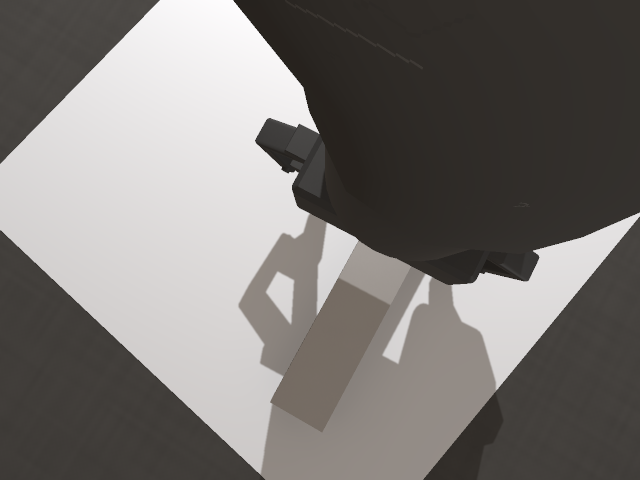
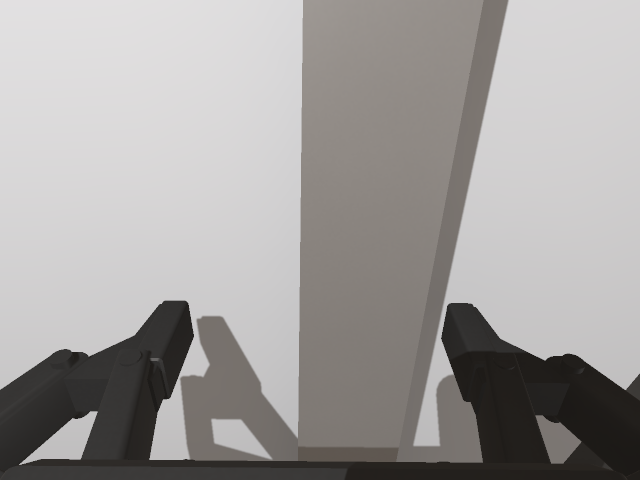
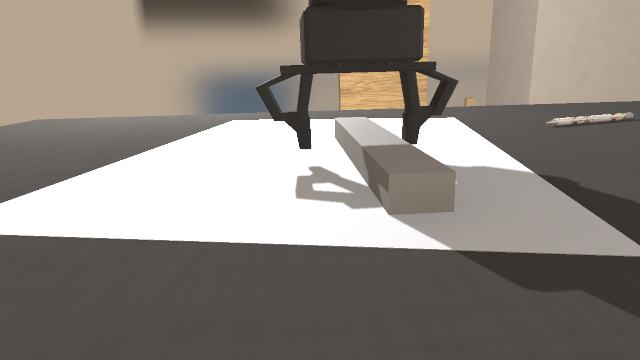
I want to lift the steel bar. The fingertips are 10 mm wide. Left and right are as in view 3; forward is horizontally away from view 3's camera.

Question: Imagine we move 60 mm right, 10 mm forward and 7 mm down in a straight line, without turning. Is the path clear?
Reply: No.
